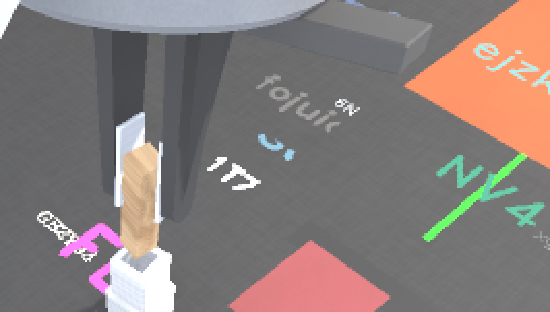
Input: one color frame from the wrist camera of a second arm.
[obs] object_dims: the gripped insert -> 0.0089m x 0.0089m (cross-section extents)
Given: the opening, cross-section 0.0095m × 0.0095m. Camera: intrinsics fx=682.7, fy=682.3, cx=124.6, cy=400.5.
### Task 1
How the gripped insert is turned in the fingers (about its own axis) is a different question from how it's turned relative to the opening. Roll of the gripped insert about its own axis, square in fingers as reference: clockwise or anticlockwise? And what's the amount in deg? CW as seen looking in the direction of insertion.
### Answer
21° clockwise
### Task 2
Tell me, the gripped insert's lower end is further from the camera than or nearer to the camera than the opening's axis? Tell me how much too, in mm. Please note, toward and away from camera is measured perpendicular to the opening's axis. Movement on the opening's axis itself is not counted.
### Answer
3.3 mm further
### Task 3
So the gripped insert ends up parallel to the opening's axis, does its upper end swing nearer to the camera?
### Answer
No
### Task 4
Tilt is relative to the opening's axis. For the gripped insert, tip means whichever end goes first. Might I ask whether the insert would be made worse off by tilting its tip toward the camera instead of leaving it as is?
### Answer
No
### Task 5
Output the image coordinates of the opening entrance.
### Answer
(139, 257)
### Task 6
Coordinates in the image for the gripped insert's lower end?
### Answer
(138, 244)
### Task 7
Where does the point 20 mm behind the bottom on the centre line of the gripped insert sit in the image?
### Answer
(141, 207)
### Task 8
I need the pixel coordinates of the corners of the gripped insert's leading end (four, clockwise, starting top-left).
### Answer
(120, 241), (141, 229), (156, 247), (135, 259)
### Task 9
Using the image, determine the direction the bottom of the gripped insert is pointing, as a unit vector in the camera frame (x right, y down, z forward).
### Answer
[-0.03, 0.36, 0.93]
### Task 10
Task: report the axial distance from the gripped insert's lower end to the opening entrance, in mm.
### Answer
3.1
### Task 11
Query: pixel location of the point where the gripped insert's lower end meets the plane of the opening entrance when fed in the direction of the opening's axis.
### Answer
(138, 250)
